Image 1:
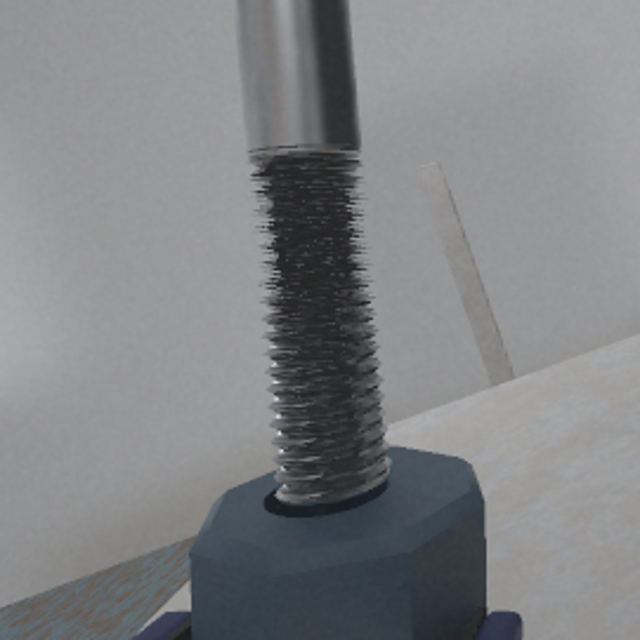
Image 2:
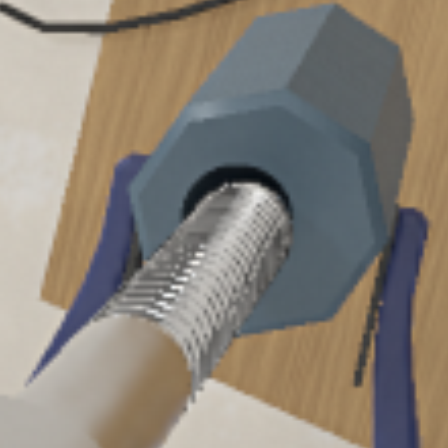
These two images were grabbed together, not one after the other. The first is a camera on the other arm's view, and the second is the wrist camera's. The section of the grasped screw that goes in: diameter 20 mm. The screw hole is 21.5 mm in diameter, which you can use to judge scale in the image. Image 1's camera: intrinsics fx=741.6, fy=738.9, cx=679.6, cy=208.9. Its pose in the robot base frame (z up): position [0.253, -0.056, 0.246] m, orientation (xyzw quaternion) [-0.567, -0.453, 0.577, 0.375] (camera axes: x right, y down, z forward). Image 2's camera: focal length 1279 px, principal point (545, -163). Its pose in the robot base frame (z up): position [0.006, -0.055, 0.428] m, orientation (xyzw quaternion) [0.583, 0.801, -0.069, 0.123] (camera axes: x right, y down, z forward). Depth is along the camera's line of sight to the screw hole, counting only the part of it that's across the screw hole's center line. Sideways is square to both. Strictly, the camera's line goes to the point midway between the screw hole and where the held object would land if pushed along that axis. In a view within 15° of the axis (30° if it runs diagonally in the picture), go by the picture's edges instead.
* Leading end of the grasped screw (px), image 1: (335, 486)
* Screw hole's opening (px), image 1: (328, 491)
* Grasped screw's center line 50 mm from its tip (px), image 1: (312, 221)
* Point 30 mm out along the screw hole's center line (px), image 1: (324, 335)
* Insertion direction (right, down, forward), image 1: [0.00, 1.00, 0.05]
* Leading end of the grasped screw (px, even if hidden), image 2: (245, 230)
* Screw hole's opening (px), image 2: (237, 217)
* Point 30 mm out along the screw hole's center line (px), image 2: (200, 287)
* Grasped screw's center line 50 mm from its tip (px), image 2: (155, 342)
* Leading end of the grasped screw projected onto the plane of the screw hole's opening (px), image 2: (246, 227)
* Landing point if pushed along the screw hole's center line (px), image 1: (336, 494)
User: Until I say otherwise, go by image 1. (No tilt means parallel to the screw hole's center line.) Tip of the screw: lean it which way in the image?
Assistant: Left
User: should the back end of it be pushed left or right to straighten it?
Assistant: right
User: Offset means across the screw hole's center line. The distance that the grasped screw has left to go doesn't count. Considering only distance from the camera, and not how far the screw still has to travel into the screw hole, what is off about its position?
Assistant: It is too close to the camera
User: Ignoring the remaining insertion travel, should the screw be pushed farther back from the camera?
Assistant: Yes.
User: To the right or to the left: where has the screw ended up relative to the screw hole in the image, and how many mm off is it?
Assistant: To the right, 1.3 mm
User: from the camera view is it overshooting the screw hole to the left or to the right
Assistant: to the right
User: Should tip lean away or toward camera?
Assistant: away
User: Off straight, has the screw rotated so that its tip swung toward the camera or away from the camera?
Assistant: Toward the camera
